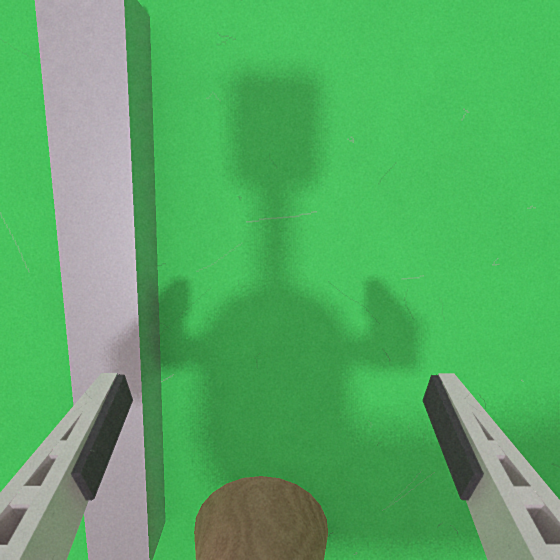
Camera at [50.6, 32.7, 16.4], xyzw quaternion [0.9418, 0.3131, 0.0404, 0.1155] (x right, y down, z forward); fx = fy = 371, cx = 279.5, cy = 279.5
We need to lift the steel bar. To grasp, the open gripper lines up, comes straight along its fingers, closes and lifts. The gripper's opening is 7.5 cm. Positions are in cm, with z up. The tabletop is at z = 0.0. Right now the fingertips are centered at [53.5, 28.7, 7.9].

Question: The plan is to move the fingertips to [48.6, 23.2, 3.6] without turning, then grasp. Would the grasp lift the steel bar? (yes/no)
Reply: no

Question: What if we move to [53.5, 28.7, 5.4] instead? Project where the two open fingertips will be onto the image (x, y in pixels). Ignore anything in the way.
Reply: [160, 345] and [395, 346]

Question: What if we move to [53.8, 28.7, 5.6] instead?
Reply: [167, 353] and [404, 353]
